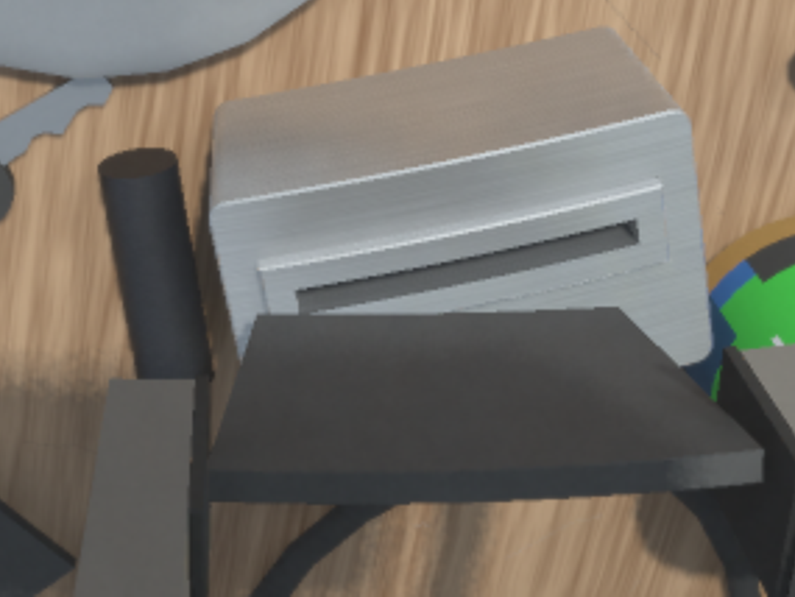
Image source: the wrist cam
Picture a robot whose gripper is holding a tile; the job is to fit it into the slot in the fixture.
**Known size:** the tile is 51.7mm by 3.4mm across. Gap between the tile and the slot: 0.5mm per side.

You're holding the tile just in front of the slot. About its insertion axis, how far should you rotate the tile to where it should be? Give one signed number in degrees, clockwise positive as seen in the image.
-10.5°
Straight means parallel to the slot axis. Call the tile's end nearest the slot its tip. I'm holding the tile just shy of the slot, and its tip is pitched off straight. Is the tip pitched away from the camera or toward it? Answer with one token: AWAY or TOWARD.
AWAY
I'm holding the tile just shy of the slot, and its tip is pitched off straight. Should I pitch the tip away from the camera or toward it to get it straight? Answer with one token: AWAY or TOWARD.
TOWARD
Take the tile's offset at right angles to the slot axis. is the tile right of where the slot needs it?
no
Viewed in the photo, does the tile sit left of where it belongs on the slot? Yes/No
Yes
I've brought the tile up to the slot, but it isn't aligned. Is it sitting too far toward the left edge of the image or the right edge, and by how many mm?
The left edge, 6.6 mm
